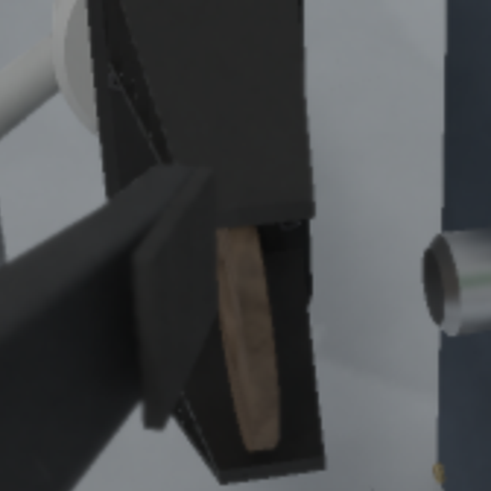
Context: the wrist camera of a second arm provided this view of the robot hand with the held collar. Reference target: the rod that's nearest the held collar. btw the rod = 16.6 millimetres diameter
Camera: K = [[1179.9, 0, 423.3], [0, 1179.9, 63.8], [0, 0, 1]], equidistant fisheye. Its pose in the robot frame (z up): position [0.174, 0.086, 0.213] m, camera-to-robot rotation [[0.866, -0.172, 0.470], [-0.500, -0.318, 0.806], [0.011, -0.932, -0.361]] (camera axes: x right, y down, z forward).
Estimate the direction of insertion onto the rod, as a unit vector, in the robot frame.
[0.97, -0.24, 0.00]
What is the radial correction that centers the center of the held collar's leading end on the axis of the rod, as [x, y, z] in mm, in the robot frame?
[-0.1, -0.4, 0.0]
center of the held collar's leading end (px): (254, 309)
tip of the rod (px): (433, 287)
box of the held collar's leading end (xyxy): [233, 171, 280, 447]
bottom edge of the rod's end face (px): (438, 326)
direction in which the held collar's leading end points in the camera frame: [0.96, -0.09, 0.26]
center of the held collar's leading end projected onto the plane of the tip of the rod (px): (432, 285)
